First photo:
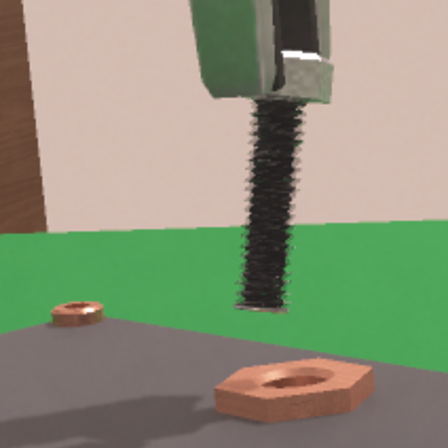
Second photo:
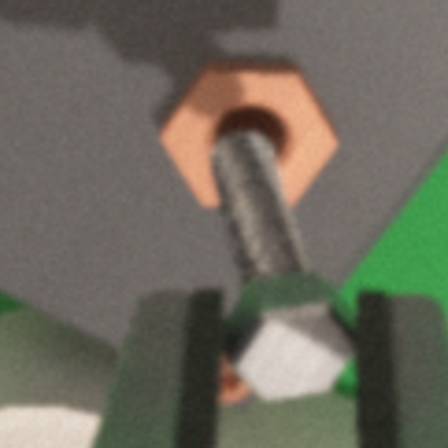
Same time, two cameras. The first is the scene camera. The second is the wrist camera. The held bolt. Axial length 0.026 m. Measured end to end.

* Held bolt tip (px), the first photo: [261, 310]
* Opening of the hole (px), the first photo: [293, 377]
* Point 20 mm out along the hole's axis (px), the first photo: [275, 183]
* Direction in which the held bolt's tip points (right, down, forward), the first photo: [-0.09, 1.00, 0.00]
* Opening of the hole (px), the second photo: [249, 141]
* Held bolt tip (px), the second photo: [240, 155]
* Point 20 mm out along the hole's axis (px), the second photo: [241, 260]
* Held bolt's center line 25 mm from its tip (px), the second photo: [293, 347]
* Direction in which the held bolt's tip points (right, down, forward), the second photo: [-0.24, -0.49, 0.84]
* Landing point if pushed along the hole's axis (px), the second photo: [243, 116]
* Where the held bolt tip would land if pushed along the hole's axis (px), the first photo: [267, 379]

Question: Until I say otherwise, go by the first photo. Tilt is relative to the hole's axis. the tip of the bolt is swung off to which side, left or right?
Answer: left

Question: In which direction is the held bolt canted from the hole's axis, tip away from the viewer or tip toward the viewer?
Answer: Toward

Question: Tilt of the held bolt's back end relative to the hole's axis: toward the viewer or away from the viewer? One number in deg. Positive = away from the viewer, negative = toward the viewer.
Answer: 9

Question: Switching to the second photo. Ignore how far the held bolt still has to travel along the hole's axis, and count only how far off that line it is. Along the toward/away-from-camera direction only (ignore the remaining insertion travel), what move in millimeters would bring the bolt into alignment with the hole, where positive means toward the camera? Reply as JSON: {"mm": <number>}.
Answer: {"mm": -3}

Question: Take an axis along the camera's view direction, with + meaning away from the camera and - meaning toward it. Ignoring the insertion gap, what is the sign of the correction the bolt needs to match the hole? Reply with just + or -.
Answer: +
